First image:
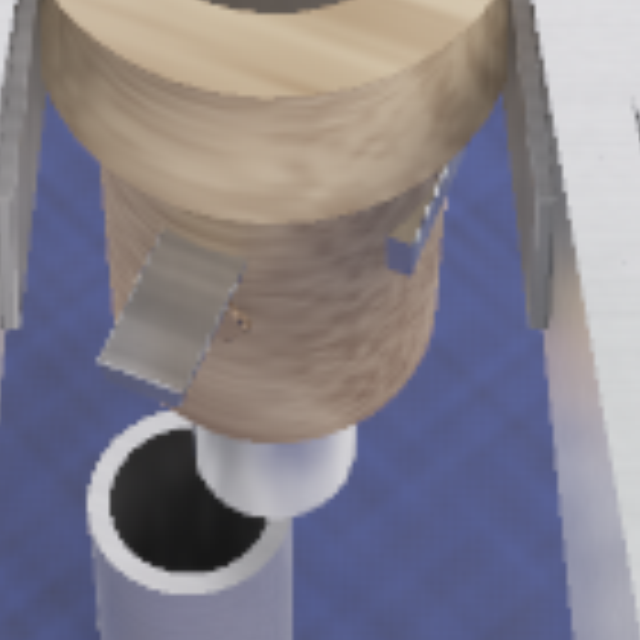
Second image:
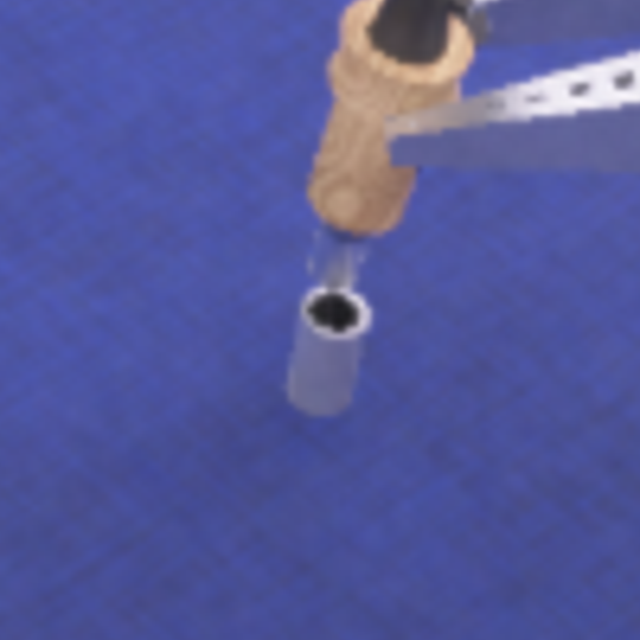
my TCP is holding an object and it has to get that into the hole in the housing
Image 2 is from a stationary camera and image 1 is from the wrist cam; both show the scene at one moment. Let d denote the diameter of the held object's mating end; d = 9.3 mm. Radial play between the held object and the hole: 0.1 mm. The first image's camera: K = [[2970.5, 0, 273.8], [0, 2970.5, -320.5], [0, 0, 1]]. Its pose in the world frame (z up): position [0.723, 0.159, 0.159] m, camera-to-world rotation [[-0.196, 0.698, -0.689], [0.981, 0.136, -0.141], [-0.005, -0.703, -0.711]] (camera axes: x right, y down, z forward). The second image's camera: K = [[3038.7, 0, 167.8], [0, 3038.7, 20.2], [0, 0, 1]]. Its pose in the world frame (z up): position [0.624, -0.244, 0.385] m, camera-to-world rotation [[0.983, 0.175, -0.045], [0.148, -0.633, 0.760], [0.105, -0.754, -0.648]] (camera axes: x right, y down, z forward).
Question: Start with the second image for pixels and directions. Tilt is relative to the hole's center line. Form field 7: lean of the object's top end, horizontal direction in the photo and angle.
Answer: Right, 5°
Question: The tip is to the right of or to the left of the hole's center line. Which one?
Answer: left
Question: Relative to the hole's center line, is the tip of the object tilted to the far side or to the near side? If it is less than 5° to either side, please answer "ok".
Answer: ok
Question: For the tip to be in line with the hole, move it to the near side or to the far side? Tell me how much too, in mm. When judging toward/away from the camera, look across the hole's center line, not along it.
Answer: near side, 5 mm
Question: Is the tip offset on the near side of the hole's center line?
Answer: no
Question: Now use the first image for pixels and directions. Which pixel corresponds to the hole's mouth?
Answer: (190, 499)
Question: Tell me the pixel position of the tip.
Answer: (274, 445)
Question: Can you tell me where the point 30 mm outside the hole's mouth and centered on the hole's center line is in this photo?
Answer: (175, 202)
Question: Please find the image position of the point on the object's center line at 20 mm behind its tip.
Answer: (274, 276)
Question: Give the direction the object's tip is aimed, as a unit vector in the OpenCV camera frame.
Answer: [0.00, 0.64, 0.77]
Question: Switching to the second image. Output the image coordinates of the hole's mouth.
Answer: (335, 311)
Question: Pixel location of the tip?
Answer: (332, 272)
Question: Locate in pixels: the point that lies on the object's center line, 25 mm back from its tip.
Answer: (365, 170)
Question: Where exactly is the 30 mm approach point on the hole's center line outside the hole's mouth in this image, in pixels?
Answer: (359, 190)
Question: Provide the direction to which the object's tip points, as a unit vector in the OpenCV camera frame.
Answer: [-0.19, 0.75, 0.63]
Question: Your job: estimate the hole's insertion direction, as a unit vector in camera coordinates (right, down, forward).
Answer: [-0.10, 0.75, 0.65]
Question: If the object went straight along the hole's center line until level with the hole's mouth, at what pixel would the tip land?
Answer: (328, 291)
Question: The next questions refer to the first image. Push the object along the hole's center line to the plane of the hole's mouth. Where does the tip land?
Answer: (274, 488)
